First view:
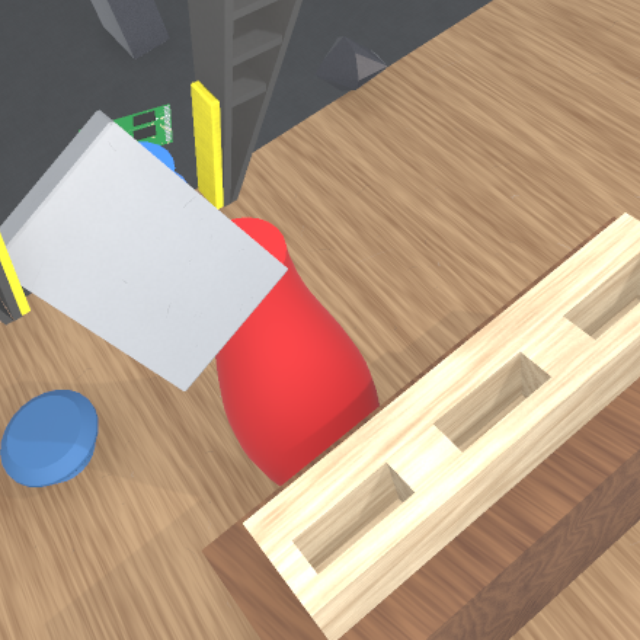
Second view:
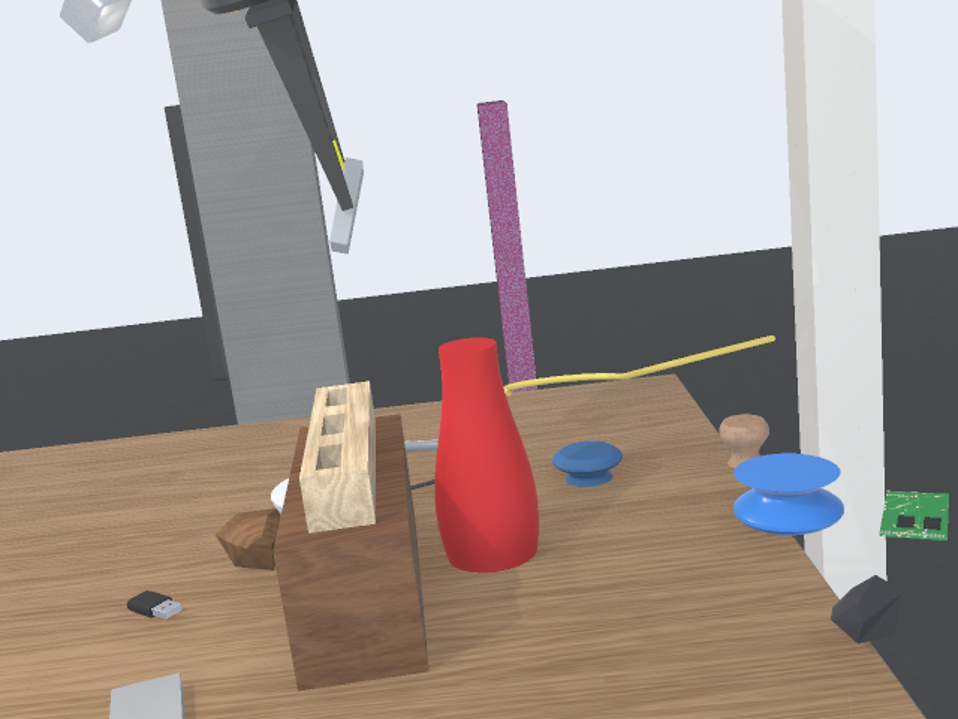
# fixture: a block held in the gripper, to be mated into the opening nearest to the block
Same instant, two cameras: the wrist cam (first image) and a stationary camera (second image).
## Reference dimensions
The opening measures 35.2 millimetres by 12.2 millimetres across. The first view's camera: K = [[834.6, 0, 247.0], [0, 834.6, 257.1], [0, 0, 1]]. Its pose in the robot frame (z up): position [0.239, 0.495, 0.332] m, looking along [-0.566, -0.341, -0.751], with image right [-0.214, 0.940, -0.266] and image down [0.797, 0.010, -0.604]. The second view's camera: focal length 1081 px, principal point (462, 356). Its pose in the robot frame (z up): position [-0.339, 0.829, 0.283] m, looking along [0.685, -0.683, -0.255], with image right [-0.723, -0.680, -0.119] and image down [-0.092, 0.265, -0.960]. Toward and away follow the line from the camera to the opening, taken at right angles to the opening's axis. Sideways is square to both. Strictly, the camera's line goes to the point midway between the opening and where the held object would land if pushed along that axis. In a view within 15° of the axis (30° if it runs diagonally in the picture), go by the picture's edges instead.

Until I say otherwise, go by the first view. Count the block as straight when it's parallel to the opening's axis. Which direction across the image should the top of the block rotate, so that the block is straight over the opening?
Right

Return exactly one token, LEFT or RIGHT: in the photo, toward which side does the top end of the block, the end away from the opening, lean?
LEFT

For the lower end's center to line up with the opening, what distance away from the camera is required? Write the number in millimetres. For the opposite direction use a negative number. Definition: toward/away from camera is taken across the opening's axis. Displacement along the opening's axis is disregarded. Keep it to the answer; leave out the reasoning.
-13.3

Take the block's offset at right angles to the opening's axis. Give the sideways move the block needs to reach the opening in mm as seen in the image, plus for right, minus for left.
+6.3 mm

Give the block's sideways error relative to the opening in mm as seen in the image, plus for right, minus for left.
-6.3 mm

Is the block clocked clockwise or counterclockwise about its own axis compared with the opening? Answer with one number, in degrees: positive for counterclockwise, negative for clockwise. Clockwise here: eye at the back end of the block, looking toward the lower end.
0

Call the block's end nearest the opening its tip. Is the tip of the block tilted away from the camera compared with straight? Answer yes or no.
no

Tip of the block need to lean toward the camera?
No
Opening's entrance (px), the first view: (353, 516)
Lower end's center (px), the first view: (228, 321)
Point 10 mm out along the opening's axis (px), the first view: (347, 503)
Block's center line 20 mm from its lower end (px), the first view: (161, 271)
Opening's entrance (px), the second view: (336, 397)
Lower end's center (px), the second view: (339, 248)
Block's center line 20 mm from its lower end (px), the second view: (345, 214)
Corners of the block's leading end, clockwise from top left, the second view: (330, 242), (346, 245), (347, 254), (332, 251)
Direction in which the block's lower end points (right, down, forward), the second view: [-0.18, 0.98, -0.08]
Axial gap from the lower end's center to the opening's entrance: 88.3 mm
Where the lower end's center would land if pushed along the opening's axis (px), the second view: (360, 392)
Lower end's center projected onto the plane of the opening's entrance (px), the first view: (314, 486)
